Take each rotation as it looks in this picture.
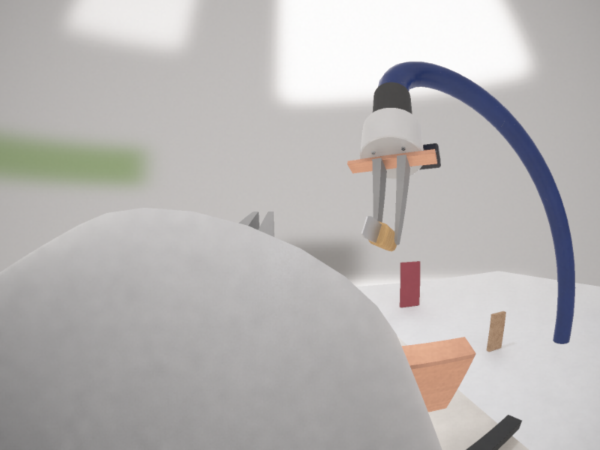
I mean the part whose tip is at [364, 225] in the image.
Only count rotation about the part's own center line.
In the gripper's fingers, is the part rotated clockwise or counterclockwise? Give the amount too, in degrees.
Clockwise, 18°

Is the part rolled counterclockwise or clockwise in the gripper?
Clockwise
